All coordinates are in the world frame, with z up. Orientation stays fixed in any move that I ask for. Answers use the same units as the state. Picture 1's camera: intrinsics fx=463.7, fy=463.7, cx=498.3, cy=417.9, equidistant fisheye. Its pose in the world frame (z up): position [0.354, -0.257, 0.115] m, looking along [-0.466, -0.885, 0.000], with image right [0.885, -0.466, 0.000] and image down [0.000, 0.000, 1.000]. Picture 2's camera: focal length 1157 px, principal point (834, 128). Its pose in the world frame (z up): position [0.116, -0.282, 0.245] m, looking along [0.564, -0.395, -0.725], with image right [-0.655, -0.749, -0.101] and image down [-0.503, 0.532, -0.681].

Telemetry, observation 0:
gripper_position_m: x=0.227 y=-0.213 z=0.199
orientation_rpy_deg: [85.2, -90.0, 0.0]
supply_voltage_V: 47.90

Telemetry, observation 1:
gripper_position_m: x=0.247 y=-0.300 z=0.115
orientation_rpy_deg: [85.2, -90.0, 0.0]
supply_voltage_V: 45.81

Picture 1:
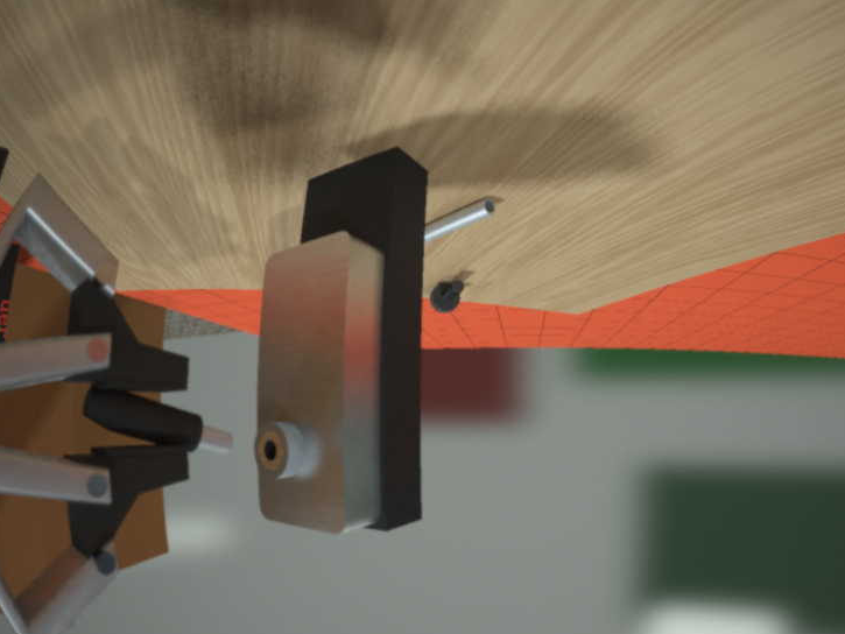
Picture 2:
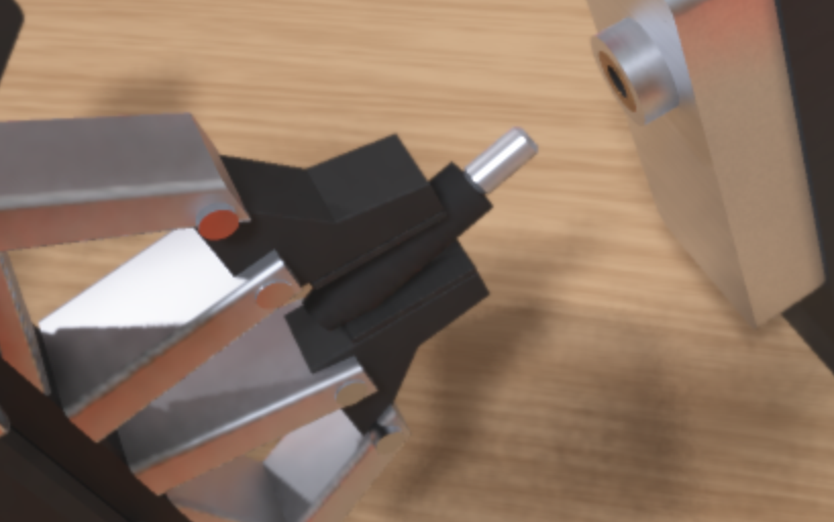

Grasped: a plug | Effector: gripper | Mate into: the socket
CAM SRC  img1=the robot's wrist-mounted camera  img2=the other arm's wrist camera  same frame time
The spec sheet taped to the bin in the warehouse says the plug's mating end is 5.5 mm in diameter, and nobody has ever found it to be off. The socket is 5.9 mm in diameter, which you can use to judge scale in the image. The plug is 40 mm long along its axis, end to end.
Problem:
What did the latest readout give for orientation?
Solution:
[85.2, -90.0, 0.0]
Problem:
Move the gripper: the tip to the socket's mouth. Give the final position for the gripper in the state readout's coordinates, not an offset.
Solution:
x=0.244 y=-0.315 z=0.118
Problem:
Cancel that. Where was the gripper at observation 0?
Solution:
x=0.227 y=-0.213 z=0.199
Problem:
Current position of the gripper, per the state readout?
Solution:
x=0.247 y=-0.300 z=0.115
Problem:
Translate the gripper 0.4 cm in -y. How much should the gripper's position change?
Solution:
x=0.000 y=-0.004 z=0.000
